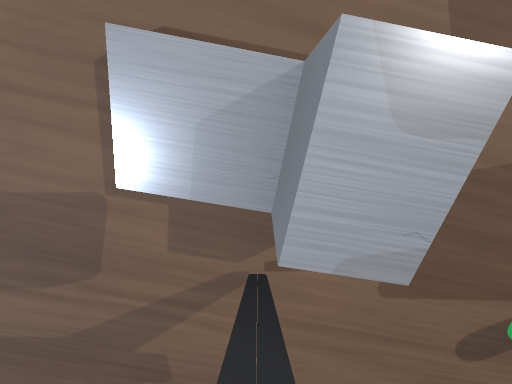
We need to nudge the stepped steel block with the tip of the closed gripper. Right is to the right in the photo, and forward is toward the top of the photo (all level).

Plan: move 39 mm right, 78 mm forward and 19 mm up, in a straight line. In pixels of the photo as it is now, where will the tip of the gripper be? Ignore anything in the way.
(417, 83)

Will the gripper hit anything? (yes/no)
yes

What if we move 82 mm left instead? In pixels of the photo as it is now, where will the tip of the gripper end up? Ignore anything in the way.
(83, 275)
